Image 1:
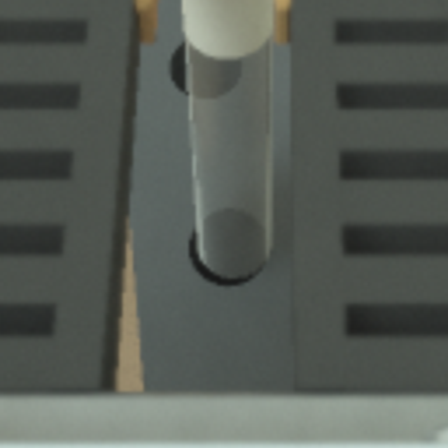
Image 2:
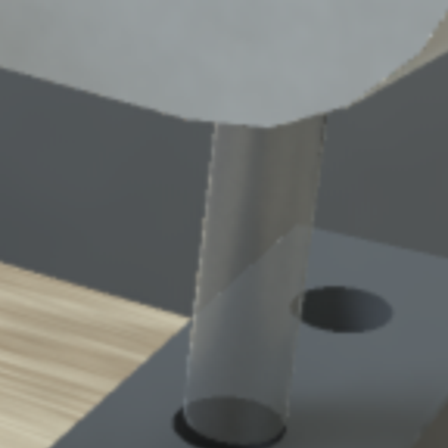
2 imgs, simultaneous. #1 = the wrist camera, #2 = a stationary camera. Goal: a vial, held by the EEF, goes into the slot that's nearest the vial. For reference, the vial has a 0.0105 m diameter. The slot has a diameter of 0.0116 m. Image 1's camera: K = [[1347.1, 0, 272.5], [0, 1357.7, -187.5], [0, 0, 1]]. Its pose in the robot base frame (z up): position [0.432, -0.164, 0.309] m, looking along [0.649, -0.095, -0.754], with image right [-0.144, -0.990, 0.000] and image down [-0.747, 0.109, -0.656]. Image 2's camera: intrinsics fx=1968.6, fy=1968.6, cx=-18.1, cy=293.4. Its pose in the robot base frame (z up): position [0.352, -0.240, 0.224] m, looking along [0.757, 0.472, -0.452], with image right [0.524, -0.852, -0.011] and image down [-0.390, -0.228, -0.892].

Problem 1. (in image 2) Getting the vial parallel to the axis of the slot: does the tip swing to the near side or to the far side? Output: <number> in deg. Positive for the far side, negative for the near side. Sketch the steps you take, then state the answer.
Tip at (233, 423)
20 mm back along its center line: (256, 240)
If it were straight, that would be at (242, 246)
The difference has a component of 7.8 px to the far side
At about 4.36 px/mm, that's 7.8 / 4.36 = 1.8 mm
Its rear end leans asin(1.8 / 20) = 5° that way, so its tip points to the near side
Answer: 5
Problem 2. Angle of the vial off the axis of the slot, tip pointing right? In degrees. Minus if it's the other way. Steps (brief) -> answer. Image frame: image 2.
Tip at (233, 423)
20 mm back along its center line: (256, 240)
If it were straight, that would be at (242, 246)
The difference has a component of 12.9 px right
At about 10.31 px/mm, that's 12.9 / 10.31 = 1.3 mm
Its rear end leans asin(1.3 / 20) = 4° that way, so its tip points left
Answer: -4
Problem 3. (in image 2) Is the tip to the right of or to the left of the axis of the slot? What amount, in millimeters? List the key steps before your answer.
Tip at (233, 423), slot at (228, 424)
Gap along the axis ≈ 0.7 mm
Pushed straight in, it lands at (233, 428)
Its miss has a component of 4.6 px right
Scale that way ≈ 9.84 px/mm
Offset = 4.6 / 9.84 = 0.5 mm
Answer: 0.5 mm right
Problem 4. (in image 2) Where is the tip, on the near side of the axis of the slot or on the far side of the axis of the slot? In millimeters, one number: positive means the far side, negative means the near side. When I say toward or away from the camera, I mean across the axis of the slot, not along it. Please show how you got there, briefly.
Image 2: tip at (233, 423), slot at (228, 424)
Image 1: tip at (234, 247), slot at (229, 246)
Let g be the gap along the axis, d the offset away from image 2's camera, and s the offset to the right in image 2
s ≈ 0.5 mm
In image 2 it looks 0.2 mm out along the axis: 0.86 g + 0.51 d = 0.2
In image 1 it looks -0.1 mm out along the axis: 0.4 g + 0.81 d + 0.42 s = -0.1
Solving: g = 0.6 mm, d = -0.7 mm
Answer: -0.7
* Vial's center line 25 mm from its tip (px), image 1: (231, 148)
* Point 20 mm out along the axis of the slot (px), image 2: (237, 248)
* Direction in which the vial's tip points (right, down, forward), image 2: [-0.06, 0.92, 0.38]
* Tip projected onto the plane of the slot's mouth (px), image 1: (234, 249)
